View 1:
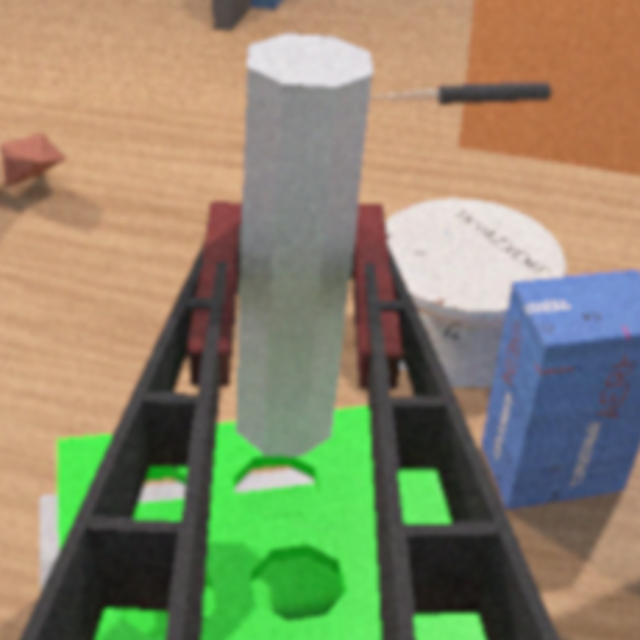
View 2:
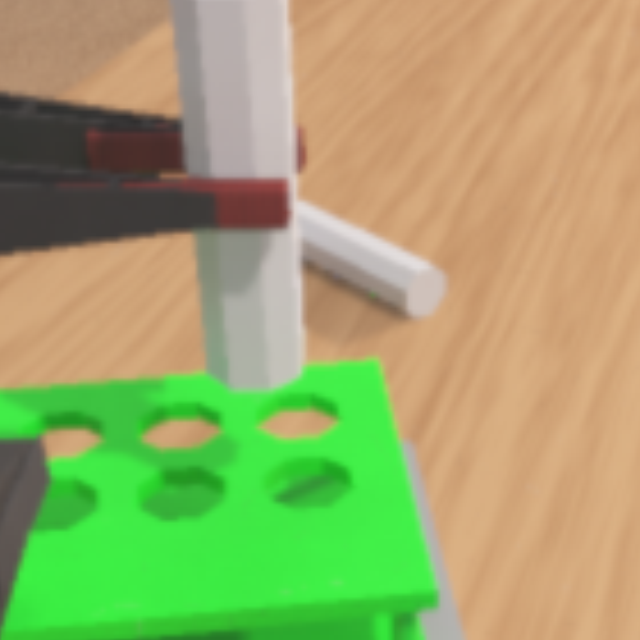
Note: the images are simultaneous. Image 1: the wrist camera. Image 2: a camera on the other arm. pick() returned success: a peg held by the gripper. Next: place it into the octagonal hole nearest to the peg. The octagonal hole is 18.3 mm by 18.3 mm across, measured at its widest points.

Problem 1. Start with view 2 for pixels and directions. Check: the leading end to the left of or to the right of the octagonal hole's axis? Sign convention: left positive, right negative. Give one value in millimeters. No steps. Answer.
8.7
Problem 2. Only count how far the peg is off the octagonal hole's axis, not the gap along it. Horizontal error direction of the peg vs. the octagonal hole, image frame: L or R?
L
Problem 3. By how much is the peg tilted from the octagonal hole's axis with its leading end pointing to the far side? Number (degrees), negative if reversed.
3
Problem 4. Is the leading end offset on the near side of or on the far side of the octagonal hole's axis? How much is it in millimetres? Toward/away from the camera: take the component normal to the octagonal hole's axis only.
0.3 mm to the near side
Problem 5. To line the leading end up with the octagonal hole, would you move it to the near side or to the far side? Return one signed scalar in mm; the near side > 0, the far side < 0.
-0.3
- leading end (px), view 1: (284, 421)
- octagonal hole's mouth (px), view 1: (276, 485)
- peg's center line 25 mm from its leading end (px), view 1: (291, 318)
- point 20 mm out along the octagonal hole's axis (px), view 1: (276, 420)
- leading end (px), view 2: (255, 364)
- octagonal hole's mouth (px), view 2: (307, 482)
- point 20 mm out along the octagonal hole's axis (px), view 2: (303, 399)
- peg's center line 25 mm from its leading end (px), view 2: (247, 248)
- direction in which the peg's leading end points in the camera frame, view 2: [0.01, 0.78, 0.63]
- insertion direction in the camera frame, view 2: [0.02, 0.81, 0.59]
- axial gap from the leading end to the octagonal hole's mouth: 28.7 mm
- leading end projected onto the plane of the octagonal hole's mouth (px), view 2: (265, 485)
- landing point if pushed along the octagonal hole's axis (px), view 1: (283, 515)
